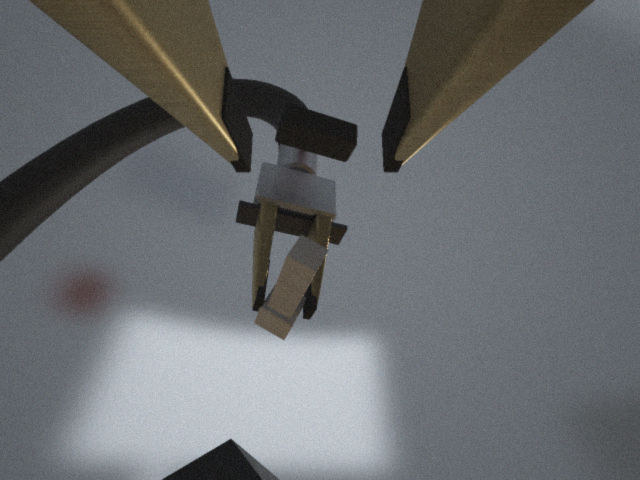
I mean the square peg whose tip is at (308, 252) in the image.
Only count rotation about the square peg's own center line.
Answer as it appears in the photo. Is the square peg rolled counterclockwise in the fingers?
no
